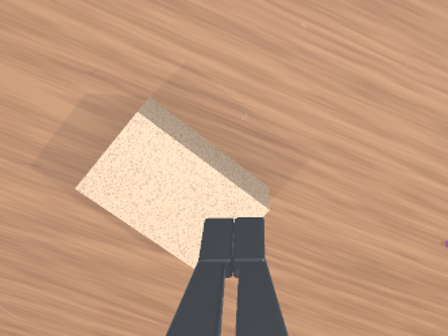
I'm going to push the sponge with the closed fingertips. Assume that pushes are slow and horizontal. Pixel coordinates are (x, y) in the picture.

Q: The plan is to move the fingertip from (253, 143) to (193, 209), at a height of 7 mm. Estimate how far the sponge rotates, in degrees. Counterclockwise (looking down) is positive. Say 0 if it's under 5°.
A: -37
